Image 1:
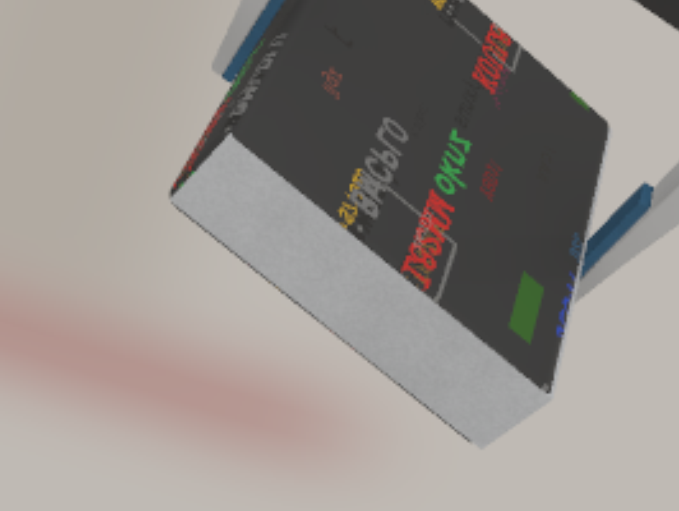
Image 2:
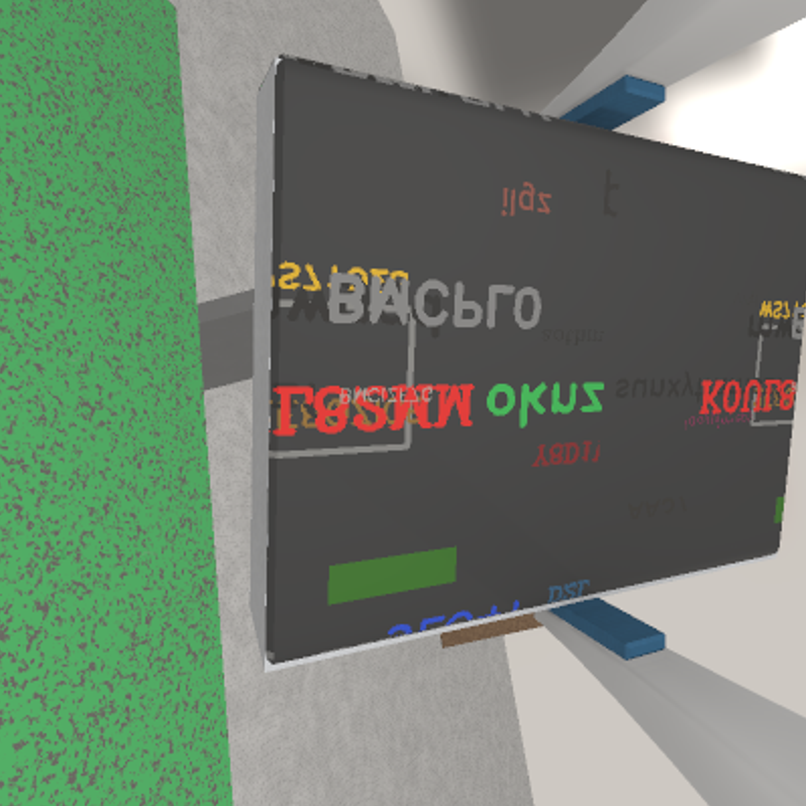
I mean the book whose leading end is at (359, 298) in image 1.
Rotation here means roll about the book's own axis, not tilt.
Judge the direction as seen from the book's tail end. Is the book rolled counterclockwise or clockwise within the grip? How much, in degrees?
Counterclockwise, 7.5°
